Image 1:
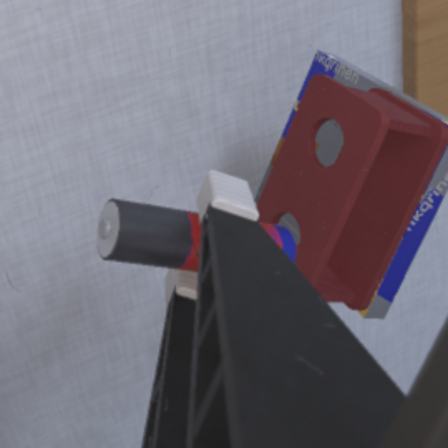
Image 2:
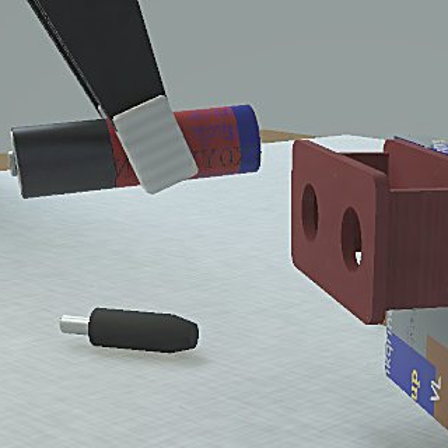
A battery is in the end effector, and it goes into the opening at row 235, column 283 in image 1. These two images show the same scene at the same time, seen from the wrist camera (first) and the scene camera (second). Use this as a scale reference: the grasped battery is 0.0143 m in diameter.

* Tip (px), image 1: (280, 254)
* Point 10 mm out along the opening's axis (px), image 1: (257, 233)
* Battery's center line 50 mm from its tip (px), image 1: (107, 228)
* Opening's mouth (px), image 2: (351, 240)
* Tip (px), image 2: (253, 138)
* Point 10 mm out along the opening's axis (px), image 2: (307, 241)
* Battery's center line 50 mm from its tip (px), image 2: (15, 163)
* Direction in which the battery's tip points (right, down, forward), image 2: [0.95, -0.17, 0.27]
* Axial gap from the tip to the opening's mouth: 20.2 mm
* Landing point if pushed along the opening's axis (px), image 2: (342, 137)
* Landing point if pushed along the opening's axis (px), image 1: (336, 258)
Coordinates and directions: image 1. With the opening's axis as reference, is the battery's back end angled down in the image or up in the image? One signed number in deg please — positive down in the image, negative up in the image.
-2.7
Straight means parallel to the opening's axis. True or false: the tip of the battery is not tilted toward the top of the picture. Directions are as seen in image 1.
True
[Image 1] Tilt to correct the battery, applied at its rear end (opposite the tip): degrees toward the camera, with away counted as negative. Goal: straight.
4.5°
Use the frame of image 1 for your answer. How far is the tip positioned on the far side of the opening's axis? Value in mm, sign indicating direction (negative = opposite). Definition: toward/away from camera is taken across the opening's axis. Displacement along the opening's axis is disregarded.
-22.1
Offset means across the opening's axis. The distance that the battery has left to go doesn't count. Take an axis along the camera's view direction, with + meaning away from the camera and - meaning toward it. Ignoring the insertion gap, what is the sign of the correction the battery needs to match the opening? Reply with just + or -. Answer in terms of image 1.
+
